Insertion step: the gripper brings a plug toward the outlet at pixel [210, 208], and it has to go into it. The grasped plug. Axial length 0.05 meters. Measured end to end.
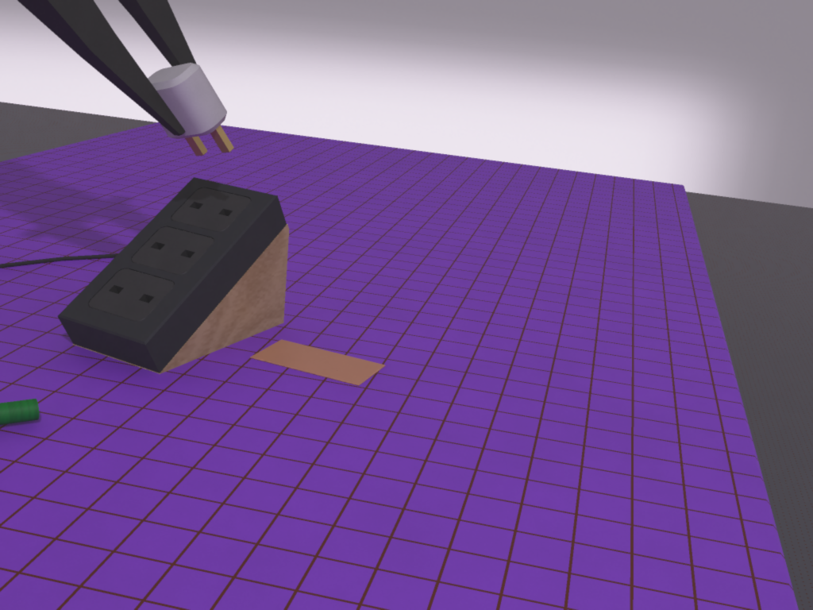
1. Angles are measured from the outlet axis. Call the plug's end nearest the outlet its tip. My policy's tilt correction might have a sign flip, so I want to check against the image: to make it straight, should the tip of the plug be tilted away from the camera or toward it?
The tip should be tilted away from the camera.

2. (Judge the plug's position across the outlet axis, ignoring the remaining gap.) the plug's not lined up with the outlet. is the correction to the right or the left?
to the left

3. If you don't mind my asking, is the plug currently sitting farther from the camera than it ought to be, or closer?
closer

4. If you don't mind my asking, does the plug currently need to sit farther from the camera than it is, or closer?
farther

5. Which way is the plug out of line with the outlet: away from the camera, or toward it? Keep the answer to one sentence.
It is out of line toward the camera.

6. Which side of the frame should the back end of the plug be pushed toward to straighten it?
Right
